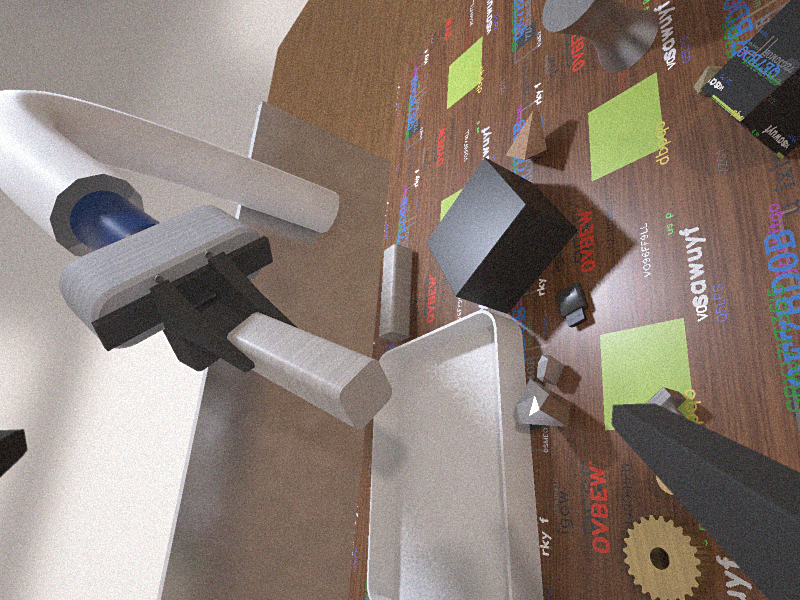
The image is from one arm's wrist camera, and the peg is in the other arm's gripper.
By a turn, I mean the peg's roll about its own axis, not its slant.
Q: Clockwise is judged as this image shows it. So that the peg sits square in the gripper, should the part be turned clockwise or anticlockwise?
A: Clockwise

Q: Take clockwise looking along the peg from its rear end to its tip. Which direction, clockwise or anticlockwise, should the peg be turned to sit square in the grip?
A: Anticlockwise

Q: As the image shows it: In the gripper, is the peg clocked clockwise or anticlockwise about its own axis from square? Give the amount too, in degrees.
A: 9 degrees anticlockwise

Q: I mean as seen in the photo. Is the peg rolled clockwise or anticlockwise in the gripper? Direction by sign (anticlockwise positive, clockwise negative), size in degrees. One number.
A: 9
